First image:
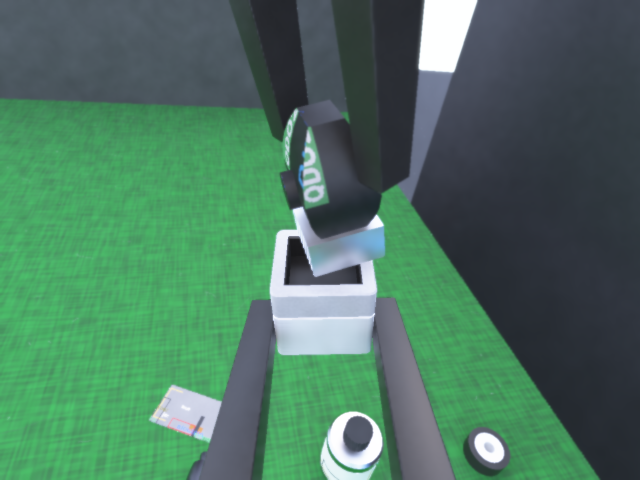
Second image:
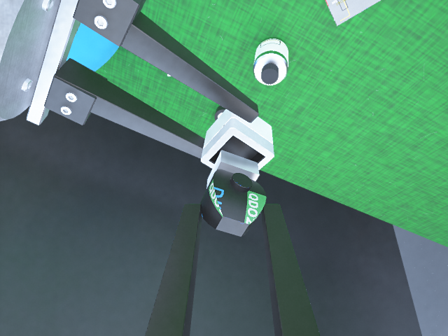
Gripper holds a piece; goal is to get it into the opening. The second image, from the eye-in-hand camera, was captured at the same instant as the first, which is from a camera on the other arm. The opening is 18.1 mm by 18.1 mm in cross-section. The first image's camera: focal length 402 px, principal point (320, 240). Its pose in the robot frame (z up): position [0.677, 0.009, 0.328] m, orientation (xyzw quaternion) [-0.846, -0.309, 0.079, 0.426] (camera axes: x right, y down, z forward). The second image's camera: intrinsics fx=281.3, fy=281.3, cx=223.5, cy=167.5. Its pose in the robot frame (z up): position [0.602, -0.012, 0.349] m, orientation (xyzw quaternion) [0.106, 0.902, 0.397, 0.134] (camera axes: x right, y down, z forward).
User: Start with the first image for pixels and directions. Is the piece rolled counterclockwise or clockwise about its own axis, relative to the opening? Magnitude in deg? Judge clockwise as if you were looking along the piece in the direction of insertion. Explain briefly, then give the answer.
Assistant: Across its tip, its midline runs from (307, 254) to (370, 236)
Matched to the opening, that would run from (306, 249) to (372, 241)
So it's rolled about 15° counterclockwise
Answer: counterclockwise, 15°
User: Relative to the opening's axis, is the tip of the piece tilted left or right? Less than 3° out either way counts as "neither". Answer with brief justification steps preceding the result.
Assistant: Tip at (339, 245)
30 mm back along its center line: (323, 137)
If it were straight, that would be at (341, 134)
The difference has a component of 18.1 px left
At about 4.84 px/mm, that's 18.1 / 4.84 = 3.7 mm
Its tail end leans asin(3.7 / 30) = 7° that way, so its tip points right
Answer: right
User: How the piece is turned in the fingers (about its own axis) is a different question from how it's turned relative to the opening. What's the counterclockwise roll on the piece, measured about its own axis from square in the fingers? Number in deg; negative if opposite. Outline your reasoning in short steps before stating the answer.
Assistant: Across its tip, its midline runs from (307, 254) to (370, 236)
Square in the fingers, that would run from (313, 262) to (363, 229)
So it's rolled about 23° clockwise
Answer: -23
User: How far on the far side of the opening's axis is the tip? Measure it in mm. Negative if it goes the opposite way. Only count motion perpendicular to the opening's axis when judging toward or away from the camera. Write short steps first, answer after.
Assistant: The first image: tip at (339, 245), opening at (322, 258)
The second image: tip at (232, 170), opening at (236, 158)
Let g be the gap along the axis, d the offset away from the first image's camera, and s the offset to the right in the first image
s ≈ 4.3 mm
In the first image it looks 3.3 mm out along the axis: 0.75 g + 0.67 d - 0.02 s = 3.3
In the second image it looks -1.9 mm across the axis (right is positive): 0.8 d - 0.6 s = -1.9
Solving: g = 3.8 mm, d = 0.8 mm
Answer: +0.8
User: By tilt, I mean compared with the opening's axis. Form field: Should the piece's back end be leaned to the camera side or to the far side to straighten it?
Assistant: The back end should be leaned 2° to the far side.
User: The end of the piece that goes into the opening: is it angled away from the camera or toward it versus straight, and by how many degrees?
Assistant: Away from the camera, 2°
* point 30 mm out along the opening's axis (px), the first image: (320, 152)
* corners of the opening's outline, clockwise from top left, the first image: (289, 237), (355, 236), (360, 282), (285, 284)
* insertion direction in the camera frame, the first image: [0.02, 0.78, 0.63]
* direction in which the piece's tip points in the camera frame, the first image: [0.14, 0.75, 0.65]
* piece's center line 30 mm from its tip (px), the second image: (232, 216)
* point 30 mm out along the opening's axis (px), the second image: (233, 208)
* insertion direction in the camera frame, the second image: [0.07, -0.67, 0.74]
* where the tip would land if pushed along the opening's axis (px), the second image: (232, 164)
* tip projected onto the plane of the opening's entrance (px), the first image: (339, 256)
